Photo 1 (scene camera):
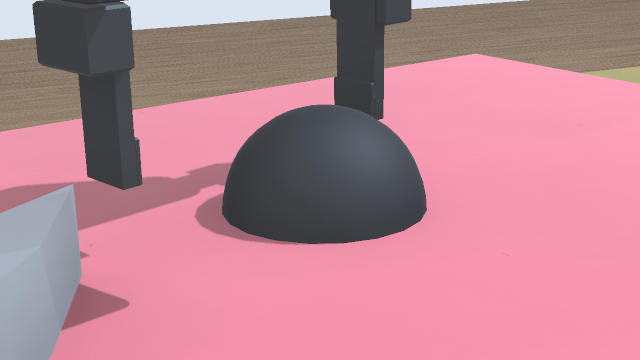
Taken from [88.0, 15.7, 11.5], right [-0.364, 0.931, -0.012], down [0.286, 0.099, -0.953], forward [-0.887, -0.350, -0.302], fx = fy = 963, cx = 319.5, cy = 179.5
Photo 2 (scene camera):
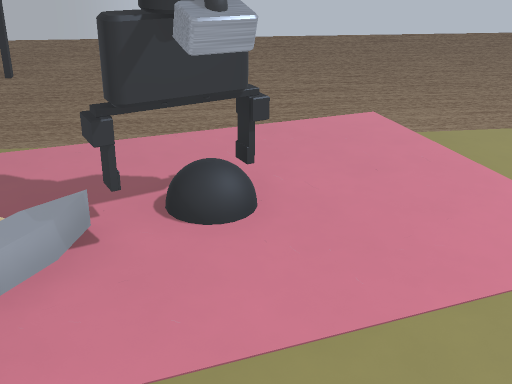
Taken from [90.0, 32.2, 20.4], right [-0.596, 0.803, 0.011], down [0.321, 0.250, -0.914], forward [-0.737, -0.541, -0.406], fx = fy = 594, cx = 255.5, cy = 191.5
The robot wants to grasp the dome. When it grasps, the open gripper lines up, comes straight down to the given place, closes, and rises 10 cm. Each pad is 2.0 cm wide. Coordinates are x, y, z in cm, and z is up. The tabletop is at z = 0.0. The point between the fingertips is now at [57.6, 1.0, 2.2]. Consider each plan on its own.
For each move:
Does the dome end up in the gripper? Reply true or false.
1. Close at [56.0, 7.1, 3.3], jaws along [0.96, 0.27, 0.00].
false
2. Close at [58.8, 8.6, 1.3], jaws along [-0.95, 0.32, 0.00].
false
